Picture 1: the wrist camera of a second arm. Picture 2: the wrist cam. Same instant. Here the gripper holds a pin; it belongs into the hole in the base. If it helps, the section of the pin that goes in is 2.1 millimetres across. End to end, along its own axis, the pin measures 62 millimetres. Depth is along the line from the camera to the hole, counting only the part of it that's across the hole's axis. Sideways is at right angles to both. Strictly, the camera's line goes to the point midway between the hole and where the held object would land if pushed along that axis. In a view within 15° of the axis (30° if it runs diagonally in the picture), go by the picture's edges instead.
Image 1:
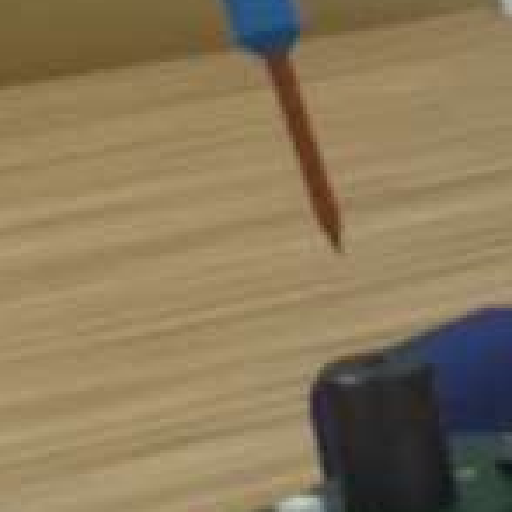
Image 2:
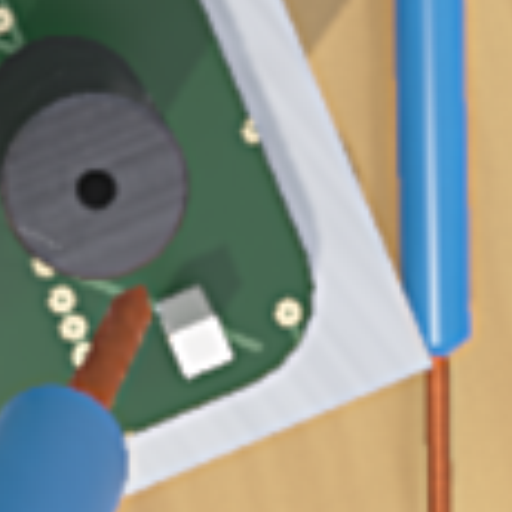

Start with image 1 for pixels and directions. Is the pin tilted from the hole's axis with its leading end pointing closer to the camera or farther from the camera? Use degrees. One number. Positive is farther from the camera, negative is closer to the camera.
-18
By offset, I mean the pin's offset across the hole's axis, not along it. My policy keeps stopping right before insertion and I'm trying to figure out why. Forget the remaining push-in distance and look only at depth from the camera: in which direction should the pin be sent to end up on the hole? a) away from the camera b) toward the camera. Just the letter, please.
a
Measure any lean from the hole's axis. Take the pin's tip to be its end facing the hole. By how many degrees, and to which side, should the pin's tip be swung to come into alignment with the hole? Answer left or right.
8 degrees, left
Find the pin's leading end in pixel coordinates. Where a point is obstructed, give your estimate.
[340, 254]
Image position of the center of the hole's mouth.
[375, 362]
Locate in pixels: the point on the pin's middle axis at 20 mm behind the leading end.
[270, 38]
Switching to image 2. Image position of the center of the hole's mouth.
[96, 189]
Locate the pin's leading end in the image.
[142, 288]
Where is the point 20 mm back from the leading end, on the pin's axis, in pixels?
[60, 453]
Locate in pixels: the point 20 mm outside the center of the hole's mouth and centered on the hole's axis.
[158, 323]
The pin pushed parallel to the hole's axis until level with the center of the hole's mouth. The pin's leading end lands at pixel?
[110, 219]
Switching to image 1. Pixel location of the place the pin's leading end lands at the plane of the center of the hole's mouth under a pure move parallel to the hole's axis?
[361, 367]
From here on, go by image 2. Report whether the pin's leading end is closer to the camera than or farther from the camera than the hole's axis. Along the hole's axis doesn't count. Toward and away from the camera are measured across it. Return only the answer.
Farther
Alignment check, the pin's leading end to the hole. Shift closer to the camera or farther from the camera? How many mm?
Closer, 2.0 mm
